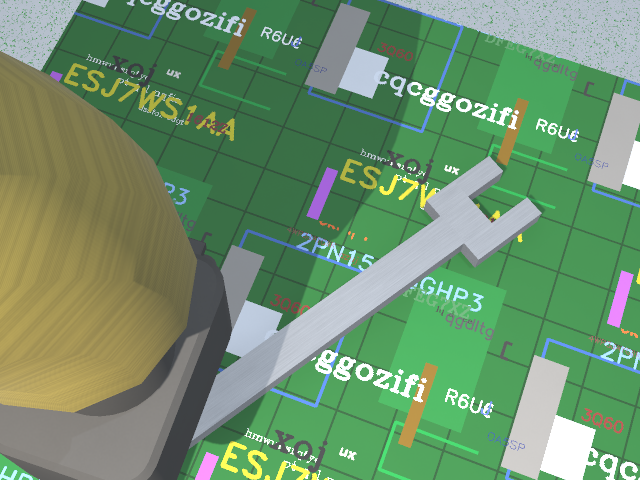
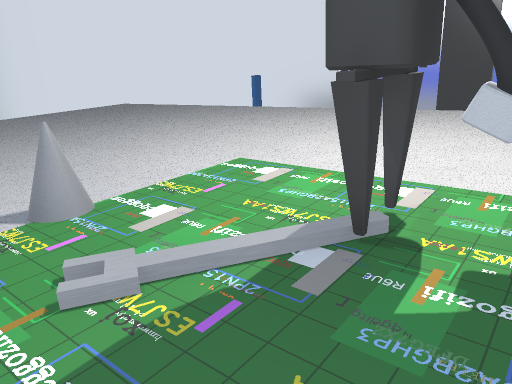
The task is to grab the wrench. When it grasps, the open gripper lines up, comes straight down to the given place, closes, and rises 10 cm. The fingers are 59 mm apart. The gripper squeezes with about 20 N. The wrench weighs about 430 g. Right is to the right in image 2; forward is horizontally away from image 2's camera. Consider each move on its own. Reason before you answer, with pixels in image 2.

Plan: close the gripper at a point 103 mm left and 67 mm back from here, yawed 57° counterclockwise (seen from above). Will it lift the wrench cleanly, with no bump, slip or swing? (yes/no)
Open fingertips: (227, 247) and (259, 289)
Their height above the table: 6 mm
Way in: a finger hits the wrench at (229, 240).
Answer: no

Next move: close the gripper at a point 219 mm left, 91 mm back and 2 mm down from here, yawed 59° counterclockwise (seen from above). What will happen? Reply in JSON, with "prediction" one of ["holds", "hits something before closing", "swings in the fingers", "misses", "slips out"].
Open fingertips: (42, 275) and (32, 327)
Their height above the table: 4 mm
Way in: clear.
Between the pads: nothing. They close 7 mm to the side of it.
Answer: {"prediction": "misses"}

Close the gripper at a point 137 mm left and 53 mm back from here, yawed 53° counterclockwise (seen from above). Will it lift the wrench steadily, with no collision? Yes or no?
Open fingertips: (185, 240) and (198, 280)
Their height above the table: 6 mm
Way in: clear.
The fingers overlap it by 5 mm from their tips.
Width at the pads: 18 mm
Once gripped, the pads press on it head-on.
Weight: about 430 g
Center of mass: (228, 251), 25 mm horizontally from the middle of where it's gripped
The pads can hold that.
Answer: Yes

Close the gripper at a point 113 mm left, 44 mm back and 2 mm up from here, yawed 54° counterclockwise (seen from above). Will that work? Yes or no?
Open fingertips: (218, 232) and (239, 268)
Their height above the table: 8 mm
Way in: clear.
The fingers overlap it by 4 mm from their tips.
Width at the pads: 18 mm
Once gripped, the pads press on it head-on.
Weight: about 430 g
Center of mass: (228, 251), 0 mm horizontally from the middle of where it's gripped
The pads can hold that.
Answer: Yes

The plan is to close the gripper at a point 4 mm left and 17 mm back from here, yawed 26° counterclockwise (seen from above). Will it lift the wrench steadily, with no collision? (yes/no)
Open fingertips: (381, 246) and (373, 214)
Their height above the table: 5 mm
Way in: clear.
The fingers overlap it by 6 mm from their tips.
Width at the pads: 23 mm
Once gripped, the pads press on it about 15° from head-on.
Weight: about 430 g
Center of mass: (228, 251), 117 mm horizontally from the middle of where it's gripped
That's more twist than the pads can resist.
Answer: no
